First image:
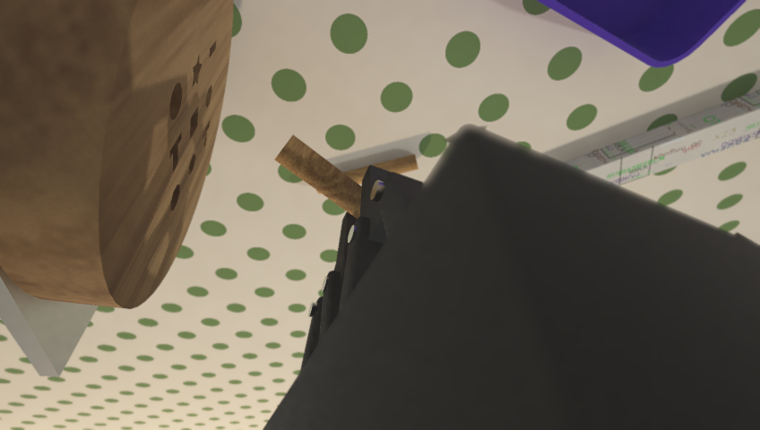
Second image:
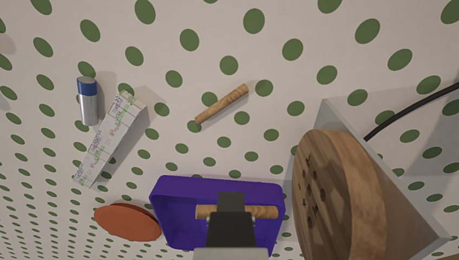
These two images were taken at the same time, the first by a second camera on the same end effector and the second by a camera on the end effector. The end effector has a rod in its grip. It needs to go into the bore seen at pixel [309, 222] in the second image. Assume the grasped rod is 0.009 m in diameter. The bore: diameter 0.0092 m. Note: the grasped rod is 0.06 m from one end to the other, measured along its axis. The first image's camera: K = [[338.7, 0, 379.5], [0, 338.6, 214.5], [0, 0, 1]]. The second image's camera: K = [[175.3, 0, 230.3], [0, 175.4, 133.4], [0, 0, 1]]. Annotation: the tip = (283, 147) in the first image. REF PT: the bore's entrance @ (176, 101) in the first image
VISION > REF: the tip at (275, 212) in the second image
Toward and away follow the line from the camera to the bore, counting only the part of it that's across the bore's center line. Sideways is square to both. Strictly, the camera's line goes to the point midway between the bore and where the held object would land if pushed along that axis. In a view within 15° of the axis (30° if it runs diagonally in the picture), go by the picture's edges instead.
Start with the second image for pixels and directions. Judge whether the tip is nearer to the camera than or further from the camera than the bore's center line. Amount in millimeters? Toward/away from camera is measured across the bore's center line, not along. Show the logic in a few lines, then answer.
The second image: tip at (275, 212), bore at (309, 222)
The first image: tip at (283, 147), bore at (176, 101)
Let g be the gap along the axis, d the offset away from the second image's camera, and s the offset downward in the second image
s ≈ -5.2 mm
In the second image it looks 23.9 mm out along the axis: 0.94 g + 0.33 d + 0.01 s = 23.9
In the first image it looks 3.7 mm across the axis (down is positive): -1.0 d + 0.04 s = 3.7
Solving: g = 26.9 mm, d = -3.9 mm
Answer: nearer, 3.9 mm
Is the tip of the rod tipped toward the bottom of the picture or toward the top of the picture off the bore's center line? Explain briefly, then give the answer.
Tip at (275, 212)
50 mm back along its center line: (211, 211)
If it were straight, that would be at (210, 206)
The difference has a component of 5.0 px toward the bottom of the picture
At about 1.48 px/mm, that's 5.0 / 1.48 = 3.4 mm
Its rear end leans asin(3.4 / 50) = 4° that way, so its tip points toward the top of the picture
Answer: up
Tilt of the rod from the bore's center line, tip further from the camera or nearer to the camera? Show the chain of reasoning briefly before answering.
If it were straight, the rod would be seen about 80° from end-on
It's seen about 58° from end-on
Its rear end leans 80 - 58 = 22° nearer to the camera, so its tip points further from the camera
Answer: further
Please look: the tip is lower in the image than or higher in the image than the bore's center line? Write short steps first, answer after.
Tip at (275, 212), bore at (309, 222)
Gap along the axis ≈ 26.8 mm
Pushed straight in, it lands at (310, 215)
Its miss has a component of 7.7 px toward the top of the picture
Scale that way ≈ 1.46 px/mm
Offset = 7.7 / 1.46 = 5.3 mm
Answer: higher
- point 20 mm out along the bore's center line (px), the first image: (261, 126)
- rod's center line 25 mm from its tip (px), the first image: (352, 197)
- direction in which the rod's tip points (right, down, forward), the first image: [-0.76, -0.56, -0.32]
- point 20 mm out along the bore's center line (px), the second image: (283, 220)
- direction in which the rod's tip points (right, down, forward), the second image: [0.95, 0.13, 0.29]
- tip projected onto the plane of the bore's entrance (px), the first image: (179, 117)
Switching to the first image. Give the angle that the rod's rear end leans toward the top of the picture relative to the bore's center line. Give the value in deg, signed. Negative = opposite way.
-22
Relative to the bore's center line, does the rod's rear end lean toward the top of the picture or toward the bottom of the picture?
down
